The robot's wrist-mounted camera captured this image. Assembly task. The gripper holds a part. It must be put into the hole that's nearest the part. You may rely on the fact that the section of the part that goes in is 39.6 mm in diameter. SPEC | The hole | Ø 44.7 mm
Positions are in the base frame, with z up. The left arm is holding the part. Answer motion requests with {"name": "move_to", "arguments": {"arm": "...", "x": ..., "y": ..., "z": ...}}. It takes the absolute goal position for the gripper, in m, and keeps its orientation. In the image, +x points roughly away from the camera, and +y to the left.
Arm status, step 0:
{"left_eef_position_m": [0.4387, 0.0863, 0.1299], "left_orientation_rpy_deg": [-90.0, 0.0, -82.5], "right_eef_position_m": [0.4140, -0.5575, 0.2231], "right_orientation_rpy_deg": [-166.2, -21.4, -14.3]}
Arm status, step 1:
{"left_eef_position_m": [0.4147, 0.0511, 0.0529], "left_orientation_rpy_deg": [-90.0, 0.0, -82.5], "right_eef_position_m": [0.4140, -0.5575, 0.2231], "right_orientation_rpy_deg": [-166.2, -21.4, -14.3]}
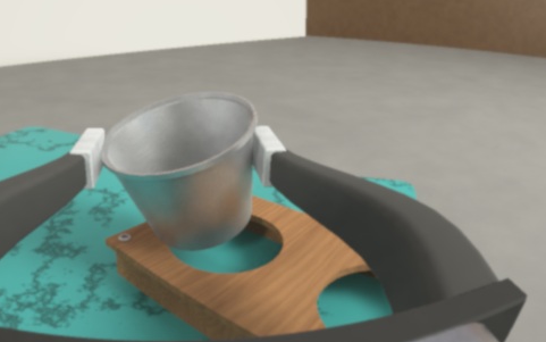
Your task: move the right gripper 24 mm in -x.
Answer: {"name": "move_to", "arguments": {"arm": "right", "x": 0.3900, "y": -0.5575, "z": 0.2231}}
